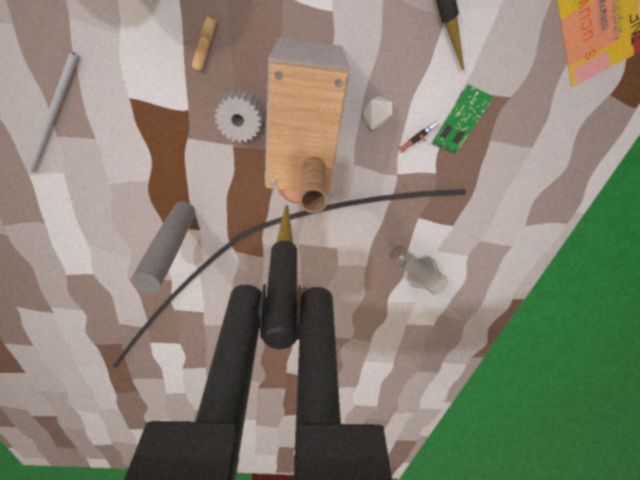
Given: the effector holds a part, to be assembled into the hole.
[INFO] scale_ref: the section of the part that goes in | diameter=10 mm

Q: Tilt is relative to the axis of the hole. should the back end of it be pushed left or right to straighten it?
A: left
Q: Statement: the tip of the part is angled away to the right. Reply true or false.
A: false
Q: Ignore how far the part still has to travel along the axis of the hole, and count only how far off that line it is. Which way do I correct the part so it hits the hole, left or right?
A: right
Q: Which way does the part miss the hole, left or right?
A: left
